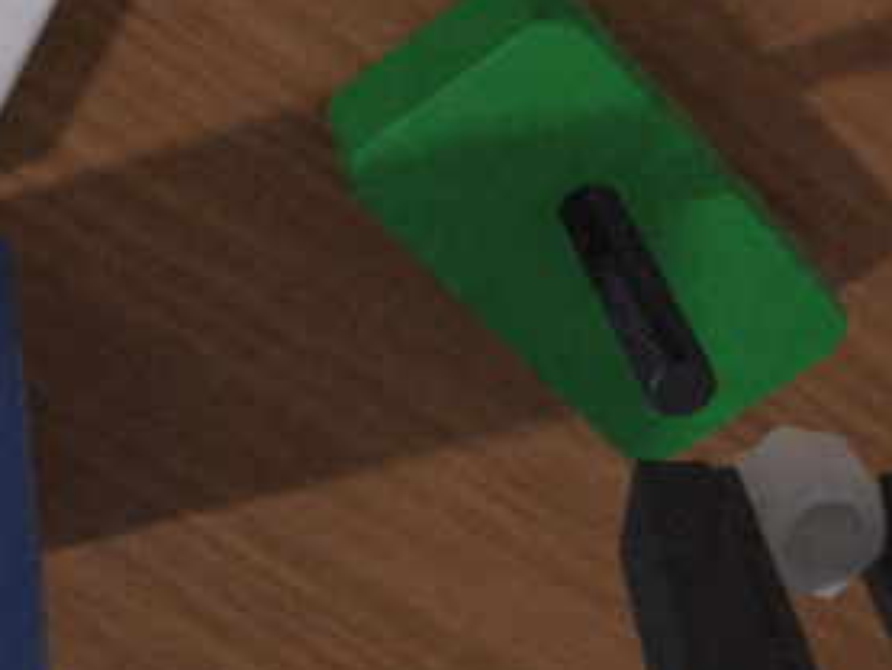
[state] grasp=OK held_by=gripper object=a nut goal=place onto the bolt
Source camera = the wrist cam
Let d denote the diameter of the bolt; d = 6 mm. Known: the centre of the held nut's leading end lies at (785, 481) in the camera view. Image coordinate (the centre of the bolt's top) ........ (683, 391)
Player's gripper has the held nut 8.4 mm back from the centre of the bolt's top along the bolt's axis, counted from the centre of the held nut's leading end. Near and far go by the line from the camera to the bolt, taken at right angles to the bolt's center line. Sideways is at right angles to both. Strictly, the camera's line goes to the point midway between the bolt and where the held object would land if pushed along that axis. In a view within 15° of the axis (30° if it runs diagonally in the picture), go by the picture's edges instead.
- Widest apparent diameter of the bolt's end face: 72 px
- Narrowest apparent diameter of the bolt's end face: 52 px
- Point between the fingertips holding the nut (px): (796, 513)
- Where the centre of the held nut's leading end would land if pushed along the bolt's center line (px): (733, 387)
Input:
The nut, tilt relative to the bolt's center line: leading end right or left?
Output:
Left
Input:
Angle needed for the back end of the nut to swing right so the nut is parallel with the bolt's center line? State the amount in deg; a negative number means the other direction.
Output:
-5.4
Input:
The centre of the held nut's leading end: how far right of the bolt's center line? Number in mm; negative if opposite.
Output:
3.7
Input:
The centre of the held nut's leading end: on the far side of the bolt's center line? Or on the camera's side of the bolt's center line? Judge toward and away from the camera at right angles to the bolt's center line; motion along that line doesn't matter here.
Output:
Far side
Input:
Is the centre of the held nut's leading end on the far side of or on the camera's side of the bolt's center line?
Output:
Far side
